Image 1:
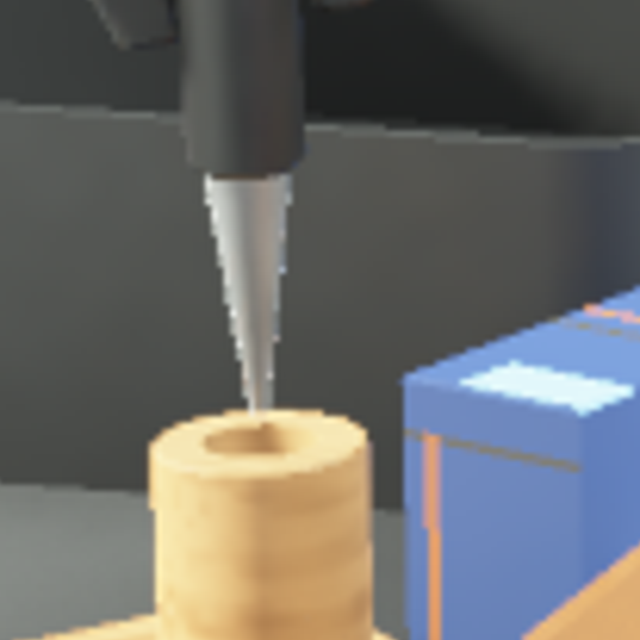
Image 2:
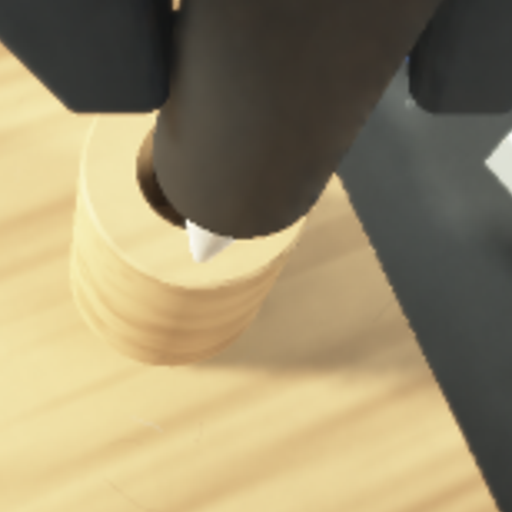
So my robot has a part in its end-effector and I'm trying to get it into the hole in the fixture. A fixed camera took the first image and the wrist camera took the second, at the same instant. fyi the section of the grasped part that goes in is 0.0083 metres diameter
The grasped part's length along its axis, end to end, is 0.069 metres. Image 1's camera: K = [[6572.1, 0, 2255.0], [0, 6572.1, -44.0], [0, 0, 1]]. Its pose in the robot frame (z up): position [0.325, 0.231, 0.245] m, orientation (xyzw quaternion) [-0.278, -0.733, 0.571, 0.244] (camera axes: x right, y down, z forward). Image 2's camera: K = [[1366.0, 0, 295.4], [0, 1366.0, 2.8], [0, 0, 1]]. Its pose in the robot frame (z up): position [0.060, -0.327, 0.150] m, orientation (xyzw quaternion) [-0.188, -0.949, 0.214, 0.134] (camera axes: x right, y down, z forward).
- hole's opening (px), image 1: (260, 440)
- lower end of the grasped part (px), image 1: (259, 415)
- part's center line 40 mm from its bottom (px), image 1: (239, 30)
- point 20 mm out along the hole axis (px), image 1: (254, 249)
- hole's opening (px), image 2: (201, 169)
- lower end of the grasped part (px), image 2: (202, 253)
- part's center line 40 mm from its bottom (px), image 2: (270, 78)
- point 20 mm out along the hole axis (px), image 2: (231, 74)
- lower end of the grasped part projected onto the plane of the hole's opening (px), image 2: (194, 272)
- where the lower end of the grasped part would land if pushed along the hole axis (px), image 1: (261, 468)

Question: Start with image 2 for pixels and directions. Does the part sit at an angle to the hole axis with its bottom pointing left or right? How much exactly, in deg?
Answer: 0 degrees

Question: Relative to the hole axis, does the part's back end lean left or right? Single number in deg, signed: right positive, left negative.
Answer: 0

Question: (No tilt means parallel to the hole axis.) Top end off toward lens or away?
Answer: toward

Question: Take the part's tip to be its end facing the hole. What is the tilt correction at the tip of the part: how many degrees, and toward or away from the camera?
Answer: 4° toward the camera

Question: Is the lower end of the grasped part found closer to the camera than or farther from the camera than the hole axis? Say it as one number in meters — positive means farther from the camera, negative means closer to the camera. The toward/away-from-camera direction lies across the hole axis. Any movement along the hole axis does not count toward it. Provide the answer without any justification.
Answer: -0.0089
